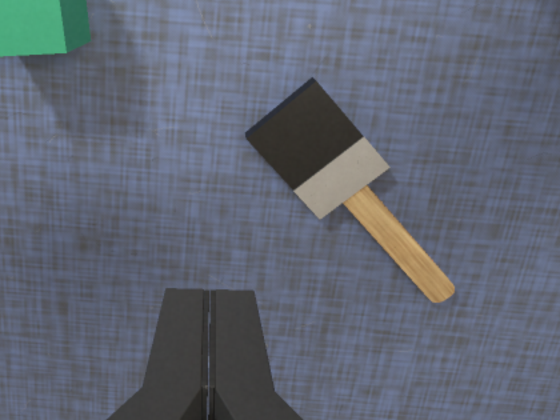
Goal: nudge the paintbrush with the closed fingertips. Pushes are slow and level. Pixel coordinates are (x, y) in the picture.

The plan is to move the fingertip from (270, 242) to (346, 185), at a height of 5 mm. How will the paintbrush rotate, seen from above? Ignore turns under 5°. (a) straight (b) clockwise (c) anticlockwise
a
